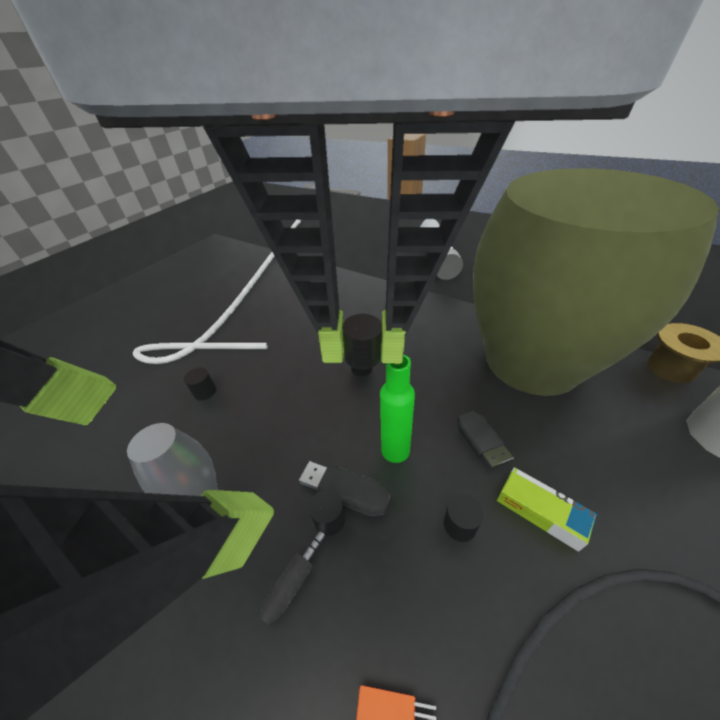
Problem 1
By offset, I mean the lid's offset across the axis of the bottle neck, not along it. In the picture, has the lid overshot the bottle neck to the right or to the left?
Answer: It has overshot to the left.

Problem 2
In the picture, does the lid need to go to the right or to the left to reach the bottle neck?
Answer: It needs to go to the right.

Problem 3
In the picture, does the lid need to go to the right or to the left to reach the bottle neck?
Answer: It needs to go to the right.

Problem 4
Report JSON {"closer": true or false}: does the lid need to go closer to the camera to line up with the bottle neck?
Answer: {"closer": false}
